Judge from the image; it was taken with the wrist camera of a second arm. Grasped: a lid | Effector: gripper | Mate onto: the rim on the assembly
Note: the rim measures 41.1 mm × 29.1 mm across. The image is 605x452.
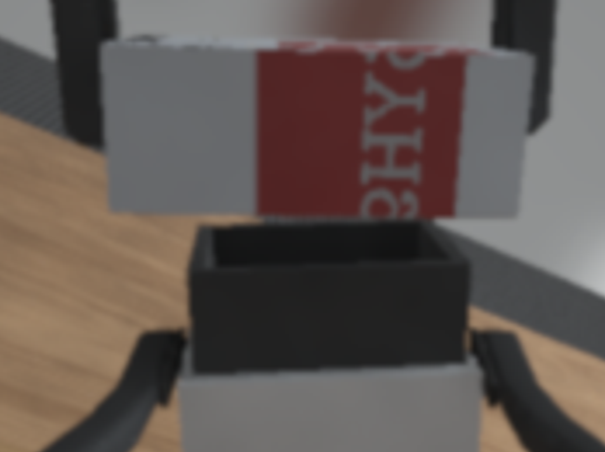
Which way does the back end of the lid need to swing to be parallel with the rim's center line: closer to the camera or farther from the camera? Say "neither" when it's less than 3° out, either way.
neither
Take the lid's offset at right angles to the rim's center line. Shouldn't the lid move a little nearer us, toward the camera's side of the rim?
No
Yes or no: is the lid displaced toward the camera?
Yes
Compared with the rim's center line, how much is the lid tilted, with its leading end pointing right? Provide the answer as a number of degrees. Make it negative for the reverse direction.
-2
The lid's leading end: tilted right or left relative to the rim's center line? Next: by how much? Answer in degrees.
Left, 2°
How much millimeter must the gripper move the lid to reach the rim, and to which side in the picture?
2 mm to the right
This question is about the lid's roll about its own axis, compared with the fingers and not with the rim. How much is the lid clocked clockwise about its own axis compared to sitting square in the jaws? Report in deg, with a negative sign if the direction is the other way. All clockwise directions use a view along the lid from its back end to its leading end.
+1
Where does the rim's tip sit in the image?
(322, 242)
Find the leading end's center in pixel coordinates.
(309, 188)
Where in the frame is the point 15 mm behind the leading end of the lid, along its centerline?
(311, 70)
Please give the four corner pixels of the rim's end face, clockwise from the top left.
(197, 224), (432, 217), (471, 263), (185, 272)
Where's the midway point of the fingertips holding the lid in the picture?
(312, 140)
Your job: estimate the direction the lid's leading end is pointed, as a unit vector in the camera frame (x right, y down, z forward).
[-0.03, 0.95, 0.32]
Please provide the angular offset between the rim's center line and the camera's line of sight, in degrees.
75°
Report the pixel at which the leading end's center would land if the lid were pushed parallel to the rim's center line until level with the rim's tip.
(310, 281)
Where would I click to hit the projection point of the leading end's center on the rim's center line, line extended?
(321, 161)
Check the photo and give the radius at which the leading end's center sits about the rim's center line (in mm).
21 mm
